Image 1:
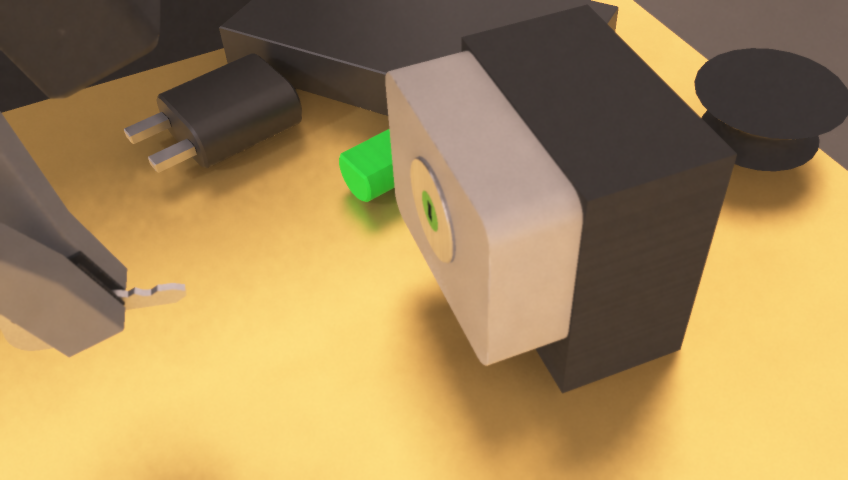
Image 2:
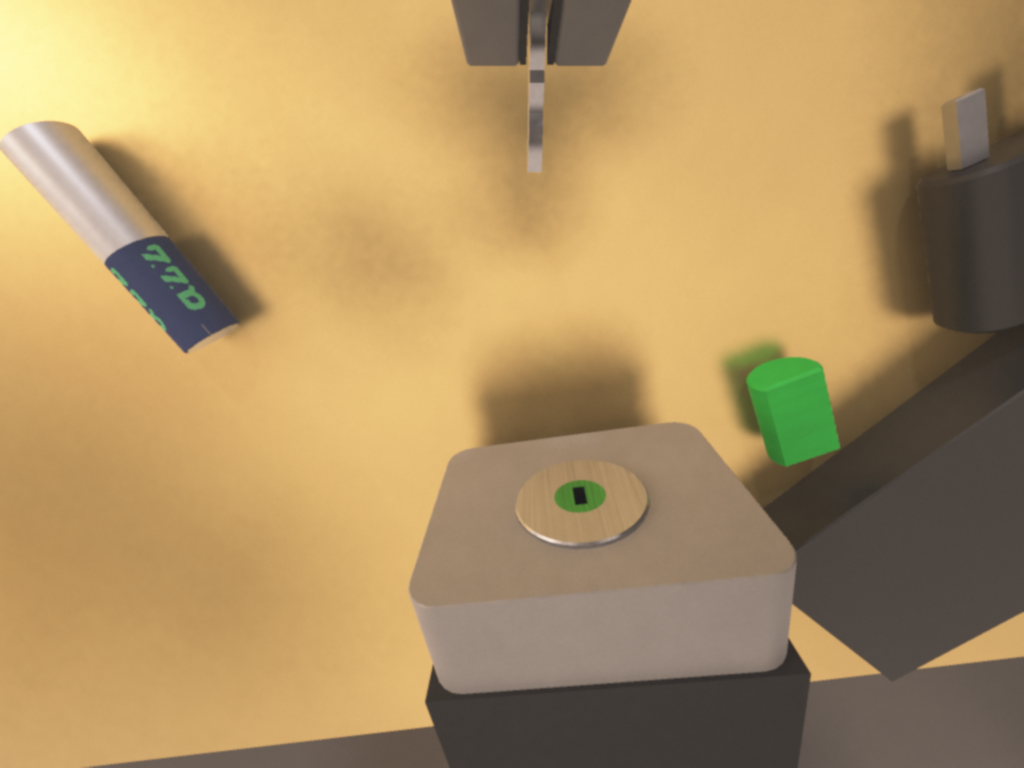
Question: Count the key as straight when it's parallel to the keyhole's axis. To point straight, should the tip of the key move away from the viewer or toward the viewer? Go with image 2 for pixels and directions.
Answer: toward
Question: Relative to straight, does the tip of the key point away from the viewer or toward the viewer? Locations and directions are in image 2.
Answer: away
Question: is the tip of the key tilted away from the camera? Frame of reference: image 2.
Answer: yes
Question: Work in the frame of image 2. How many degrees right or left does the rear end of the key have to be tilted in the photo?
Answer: 10° left.
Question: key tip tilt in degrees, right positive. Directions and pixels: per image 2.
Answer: -10
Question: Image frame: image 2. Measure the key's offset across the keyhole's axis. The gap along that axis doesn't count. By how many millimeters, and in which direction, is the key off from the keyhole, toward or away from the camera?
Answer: 0.9 mm away from the camera
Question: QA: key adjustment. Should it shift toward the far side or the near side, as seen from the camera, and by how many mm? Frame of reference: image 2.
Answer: Near side, 0.9 mm
